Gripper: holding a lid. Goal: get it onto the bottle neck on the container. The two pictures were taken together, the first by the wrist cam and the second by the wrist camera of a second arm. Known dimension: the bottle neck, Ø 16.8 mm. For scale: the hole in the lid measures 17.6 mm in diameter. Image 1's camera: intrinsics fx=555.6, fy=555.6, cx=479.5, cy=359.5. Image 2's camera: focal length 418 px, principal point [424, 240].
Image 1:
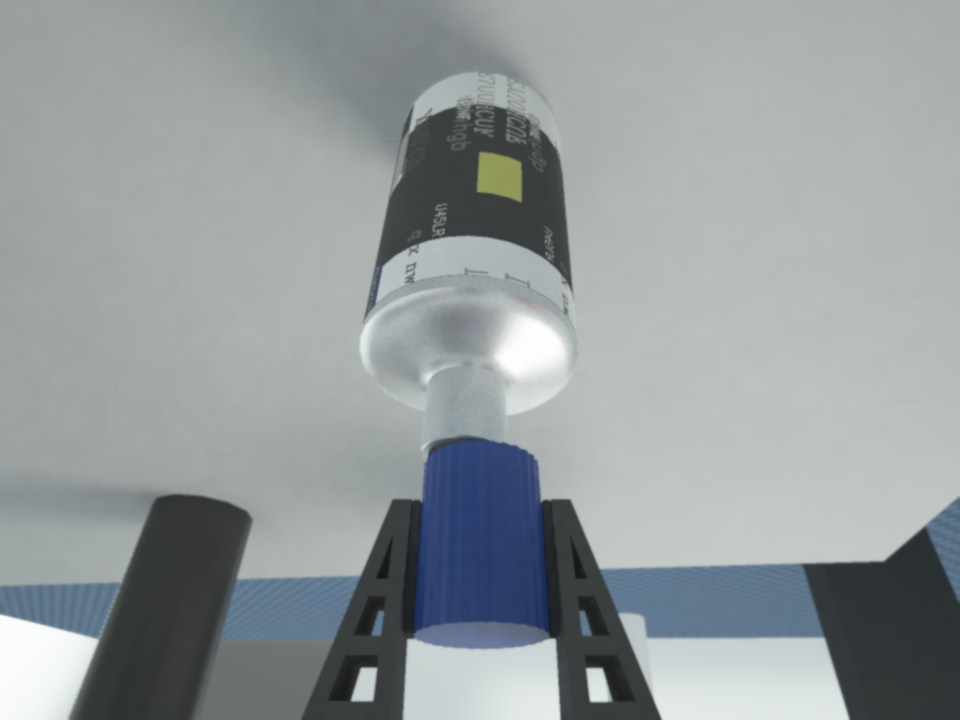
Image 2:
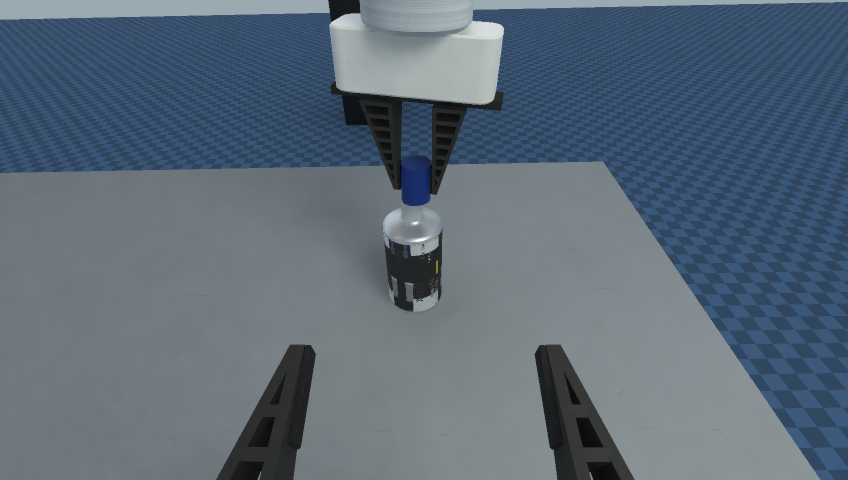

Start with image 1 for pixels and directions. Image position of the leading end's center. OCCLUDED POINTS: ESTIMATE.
[481, 467]
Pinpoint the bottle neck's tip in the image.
[463, 456]
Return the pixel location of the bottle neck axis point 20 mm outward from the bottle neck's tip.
[457, 561]
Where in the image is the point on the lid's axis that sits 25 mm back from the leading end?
[481, 605]
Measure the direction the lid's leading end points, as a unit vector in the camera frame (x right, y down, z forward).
[0.00, -0.80, 0.60]
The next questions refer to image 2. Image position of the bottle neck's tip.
[411, 199]
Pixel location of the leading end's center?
[416, 197]
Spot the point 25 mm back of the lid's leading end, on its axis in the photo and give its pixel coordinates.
[416, 168]
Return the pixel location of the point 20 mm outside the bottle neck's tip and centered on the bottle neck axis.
[410, 176]
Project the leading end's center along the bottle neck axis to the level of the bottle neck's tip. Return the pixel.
[416, 199]
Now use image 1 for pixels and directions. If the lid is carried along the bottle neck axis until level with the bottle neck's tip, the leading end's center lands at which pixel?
[481, 458]
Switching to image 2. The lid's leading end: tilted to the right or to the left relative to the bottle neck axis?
left
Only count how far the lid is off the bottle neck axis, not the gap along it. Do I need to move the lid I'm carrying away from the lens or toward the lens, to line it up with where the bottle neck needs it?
I need to move it away from the lens.
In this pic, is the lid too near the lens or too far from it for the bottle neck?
Too near
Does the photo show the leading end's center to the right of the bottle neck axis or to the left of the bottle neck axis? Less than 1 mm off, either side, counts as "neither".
right
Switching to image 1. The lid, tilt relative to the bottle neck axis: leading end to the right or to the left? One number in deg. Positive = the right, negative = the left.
-2
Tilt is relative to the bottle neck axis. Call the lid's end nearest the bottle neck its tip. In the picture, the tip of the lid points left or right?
left
